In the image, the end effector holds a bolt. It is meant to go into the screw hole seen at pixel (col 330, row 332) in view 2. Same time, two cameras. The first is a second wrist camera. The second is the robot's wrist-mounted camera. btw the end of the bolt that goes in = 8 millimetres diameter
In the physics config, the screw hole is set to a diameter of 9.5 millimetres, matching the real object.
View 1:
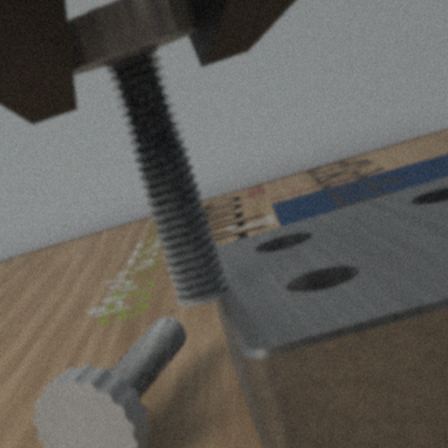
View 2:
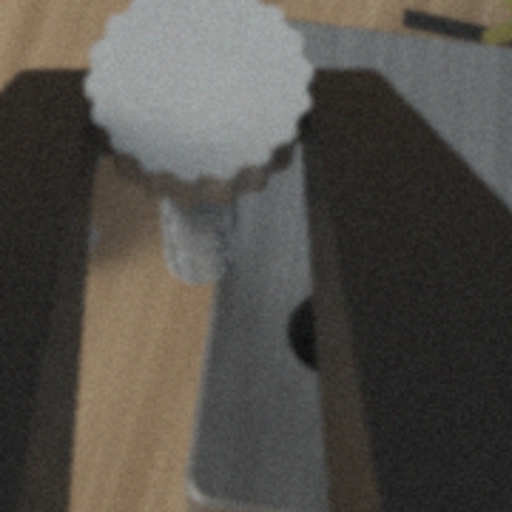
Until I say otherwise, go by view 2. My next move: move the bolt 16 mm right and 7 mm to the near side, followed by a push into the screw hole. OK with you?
Yes. It's already straight, so go ahead.
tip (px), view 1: (203, 297)
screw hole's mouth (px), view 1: (322, 278)
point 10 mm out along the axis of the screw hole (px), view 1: (303, 208)
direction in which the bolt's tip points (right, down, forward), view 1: [0.31, 0.93, 0.21]
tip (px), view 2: (199, 253)
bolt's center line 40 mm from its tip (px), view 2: (199, 87)
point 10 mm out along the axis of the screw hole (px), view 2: (339, 304)
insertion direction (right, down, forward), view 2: [0.00, 0.45, 0.89]
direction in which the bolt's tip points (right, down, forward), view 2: [0.00, 0.45, 0.89]
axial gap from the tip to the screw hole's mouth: 0 mm
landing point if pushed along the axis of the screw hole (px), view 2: (199, 253)
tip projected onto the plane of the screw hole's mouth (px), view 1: (204, 298)

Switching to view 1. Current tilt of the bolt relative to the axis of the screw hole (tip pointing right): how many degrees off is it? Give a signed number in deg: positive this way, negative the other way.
0.0

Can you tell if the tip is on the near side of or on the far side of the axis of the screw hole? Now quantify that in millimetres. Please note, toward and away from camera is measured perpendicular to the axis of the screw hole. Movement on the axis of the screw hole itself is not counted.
far side, 6 mm

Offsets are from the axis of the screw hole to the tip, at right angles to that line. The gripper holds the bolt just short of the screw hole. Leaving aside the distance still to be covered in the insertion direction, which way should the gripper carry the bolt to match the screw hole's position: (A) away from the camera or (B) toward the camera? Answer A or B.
B
